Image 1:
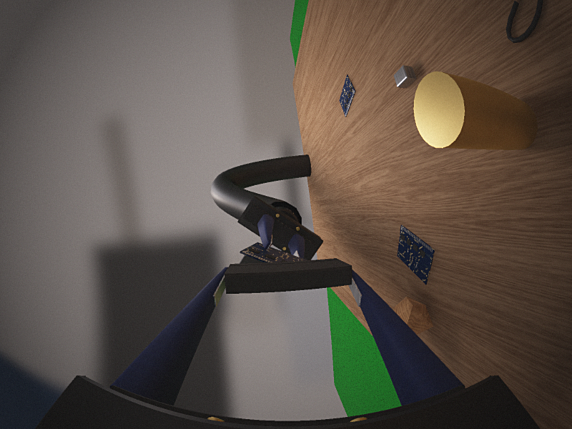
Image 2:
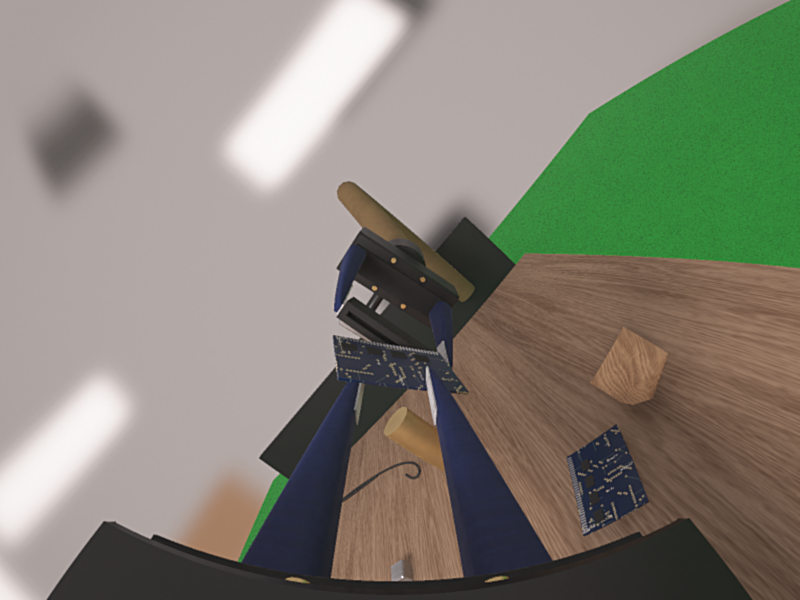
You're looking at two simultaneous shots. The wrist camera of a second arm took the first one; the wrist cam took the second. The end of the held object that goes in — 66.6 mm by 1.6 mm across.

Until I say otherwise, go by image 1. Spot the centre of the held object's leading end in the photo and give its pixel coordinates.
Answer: (278, 267)

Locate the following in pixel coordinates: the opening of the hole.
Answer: (284, 270)

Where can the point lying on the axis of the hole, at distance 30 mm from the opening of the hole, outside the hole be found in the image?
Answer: (280, 262)

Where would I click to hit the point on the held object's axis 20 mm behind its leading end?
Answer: (284, 260)

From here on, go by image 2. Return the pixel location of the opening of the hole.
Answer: (393, 344)

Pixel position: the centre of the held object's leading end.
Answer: (388, 345)

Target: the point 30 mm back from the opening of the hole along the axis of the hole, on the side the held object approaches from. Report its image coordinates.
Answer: (393, 357)

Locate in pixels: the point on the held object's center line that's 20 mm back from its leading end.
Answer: (396, 362)

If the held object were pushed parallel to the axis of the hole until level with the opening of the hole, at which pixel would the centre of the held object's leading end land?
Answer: (388, 342)

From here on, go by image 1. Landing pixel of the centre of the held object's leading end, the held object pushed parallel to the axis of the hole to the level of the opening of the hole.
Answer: (280, 270)

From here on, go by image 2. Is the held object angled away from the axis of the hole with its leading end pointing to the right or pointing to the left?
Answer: Left

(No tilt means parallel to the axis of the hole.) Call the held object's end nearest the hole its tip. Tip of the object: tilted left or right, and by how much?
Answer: Left by 13°

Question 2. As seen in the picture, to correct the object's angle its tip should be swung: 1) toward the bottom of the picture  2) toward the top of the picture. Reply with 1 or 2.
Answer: 1

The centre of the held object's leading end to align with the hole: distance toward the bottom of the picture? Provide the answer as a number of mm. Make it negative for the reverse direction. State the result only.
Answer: 2

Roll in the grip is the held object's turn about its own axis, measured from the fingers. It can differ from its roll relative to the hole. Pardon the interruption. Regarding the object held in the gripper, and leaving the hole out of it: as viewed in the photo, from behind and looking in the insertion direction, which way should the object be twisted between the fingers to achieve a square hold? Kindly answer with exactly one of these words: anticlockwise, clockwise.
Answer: anticlockwise

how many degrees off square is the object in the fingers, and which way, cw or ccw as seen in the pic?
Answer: 17° cw

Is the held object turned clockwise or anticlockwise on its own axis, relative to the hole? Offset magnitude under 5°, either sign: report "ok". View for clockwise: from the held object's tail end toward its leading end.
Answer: Anticlockwise

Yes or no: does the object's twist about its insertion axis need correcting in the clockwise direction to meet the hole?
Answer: Yes
